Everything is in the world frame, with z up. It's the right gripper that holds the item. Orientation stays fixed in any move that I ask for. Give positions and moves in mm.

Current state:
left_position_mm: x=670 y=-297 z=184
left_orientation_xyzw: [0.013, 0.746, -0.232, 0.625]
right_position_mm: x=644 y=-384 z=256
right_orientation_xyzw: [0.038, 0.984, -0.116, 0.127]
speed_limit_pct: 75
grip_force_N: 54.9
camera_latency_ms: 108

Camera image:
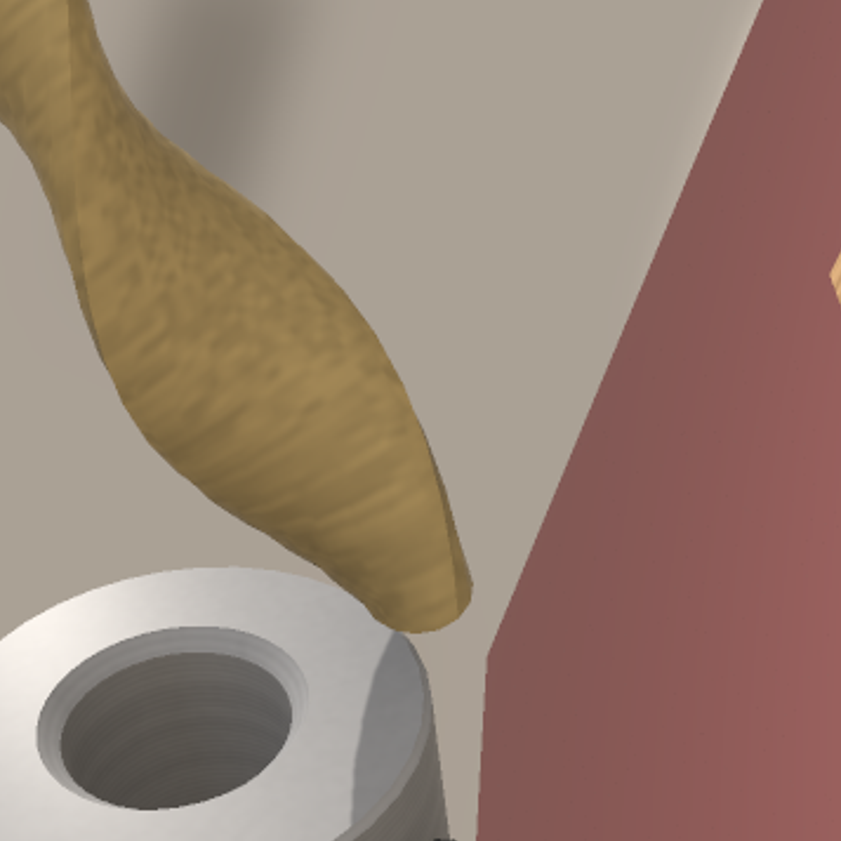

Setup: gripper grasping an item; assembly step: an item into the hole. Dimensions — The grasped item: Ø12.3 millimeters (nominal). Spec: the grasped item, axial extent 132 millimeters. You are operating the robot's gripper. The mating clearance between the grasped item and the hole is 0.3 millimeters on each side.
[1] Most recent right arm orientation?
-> [0.038, 0.984, -0.116, 0.127]
